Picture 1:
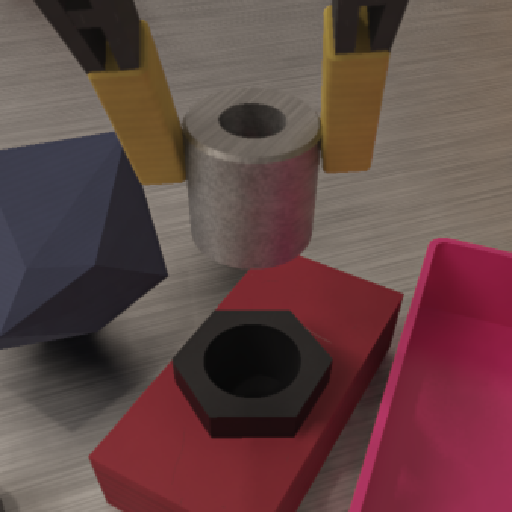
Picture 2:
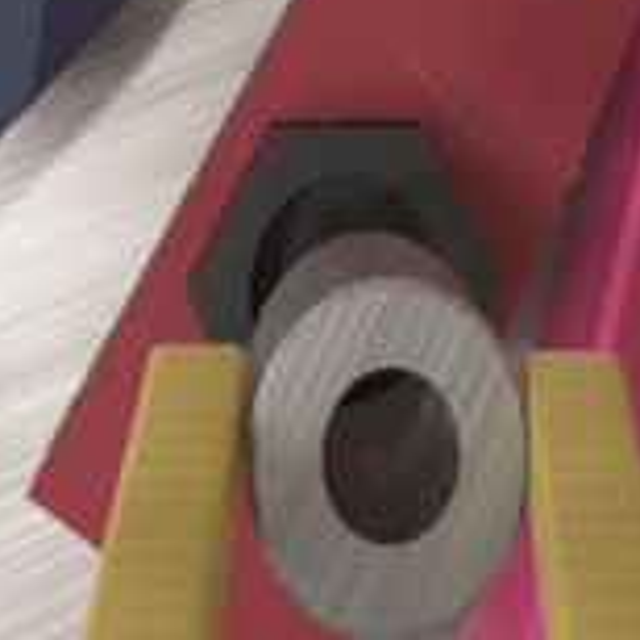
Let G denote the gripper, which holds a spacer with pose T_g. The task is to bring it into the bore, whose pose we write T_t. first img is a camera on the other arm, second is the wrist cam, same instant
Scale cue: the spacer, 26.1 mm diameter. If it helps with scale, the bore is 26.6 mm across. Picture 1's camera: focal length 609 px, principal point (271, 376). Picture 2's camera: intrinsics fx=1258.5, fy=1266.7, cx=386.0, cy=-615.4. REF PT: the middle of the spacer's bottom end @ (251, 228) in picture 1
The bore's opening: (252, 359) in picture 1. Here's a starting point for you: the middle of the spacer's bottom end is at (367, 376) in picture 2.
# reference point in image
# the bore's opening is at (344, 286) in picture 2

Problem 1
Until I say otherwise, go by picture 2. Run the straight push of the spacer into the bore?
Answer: Yes. It's lined up and straight, so push it straight in.
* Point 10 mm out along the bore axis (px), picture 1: (252, 334)
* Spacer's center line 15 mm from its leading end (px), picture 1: (252, 166)
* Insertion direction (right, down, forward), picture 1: [-0.02, 0.62, 0.78]
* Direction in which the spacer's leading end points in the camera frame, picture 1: [-0.03, 0.62, 0.78]
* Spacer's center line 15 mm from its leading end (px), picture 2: (381, 420)
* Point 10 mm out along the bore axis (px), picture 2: (349, 302)
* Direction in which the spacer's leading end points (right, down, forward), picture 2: [-0.10, 0.42, 0.90]
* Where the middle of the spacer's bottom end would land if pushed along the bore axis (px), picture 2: (344, 286)
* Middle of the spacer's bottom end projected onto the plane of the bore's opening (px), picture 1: (252, 359)
